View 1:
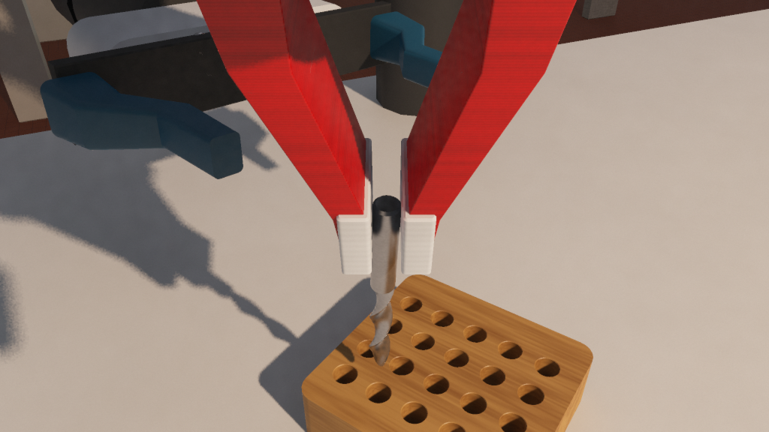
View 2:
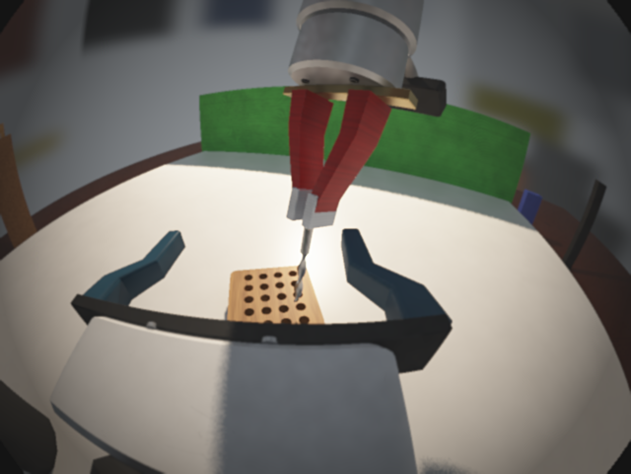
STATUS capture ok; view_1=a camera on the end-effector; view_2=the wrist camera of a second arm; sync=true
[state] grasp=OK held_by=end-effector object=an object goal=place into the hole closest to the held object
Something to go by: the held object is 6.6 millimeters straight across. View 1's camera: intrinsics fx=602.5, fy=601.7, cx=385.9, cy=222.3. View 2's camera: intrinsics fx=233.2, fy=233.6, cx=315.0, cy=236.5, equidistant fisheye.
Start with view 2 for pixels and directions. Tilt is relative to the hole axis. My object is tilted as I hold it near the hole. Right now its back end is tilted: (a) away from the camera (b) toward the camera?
a
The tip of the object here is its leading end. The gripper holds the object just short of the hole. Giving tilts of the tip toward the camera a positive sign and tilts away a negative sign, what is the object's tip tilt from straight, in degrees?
+11°
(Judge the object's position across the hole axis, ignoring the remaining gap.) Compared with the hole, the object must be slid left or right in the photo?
Right
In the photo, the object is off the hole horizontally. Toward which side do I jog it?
The right side
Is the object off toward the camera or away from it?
toward
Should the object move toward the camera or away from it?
away
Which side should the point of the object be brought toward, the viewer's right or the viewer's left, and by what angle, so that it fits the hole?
The viewer's right, 7°
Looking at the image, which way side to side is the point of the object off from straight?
Left
